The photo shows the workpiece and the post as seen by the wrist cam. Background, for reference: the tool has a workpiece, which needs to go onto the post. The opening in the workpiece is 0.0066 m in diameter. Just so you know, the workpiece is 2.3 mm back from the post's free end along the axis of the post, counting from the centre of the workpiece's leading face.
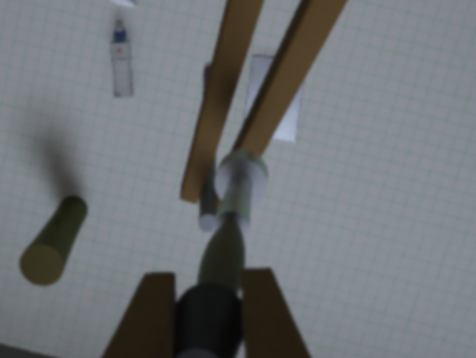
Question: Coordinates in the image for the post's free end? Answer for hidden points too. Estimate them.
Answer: [208, 223]
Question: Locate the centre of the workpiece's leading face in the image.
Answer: [243, 173]
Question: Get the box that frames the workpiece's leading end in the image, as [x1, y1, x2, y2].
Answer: [218, 149, 268, 197]
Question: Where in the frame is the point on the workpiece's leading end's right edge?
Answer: [268, 173]
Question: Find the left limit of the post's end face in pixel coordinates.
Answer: [198, 223]
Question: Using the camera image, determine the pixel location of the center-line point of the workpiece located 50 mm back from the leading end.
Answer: [223, 260]
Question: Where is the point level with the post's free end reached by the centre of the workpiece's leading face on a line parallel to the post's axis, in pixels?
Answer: [242, 170]
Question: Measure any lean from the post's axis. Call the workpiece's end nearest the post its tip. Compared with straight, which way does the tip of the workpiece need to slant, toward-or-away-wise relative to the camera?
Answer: Toward the camera
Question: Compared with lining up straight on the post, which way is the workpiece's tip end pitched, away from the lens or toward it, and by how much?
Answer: Away from the lens, 5°
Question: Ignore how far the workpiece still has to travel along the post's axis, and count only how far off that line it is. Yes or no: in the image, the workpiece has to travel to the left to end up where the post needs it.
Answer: Yes
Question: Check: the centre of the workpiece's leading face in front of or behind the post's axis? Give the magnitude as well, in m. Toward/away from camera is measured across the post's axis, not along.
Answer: In front, 0.017 m
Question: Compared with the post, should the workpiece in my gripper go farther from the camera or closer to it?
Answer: It should go farther from the camera.
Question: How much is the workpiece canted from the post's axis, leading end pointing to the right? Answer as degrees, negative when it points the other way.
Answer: +8
